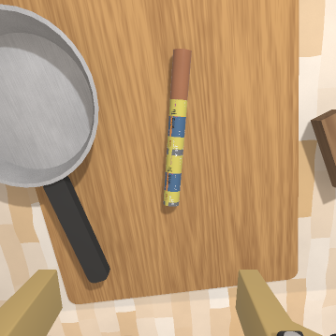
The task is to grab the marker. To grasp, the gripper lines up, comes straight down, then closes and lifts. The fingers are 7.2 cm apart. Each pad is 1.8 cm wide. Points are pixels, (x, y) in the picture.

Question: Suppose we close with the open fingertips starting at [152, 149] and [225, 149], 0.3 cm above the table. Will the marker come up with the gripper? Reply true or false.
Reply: true
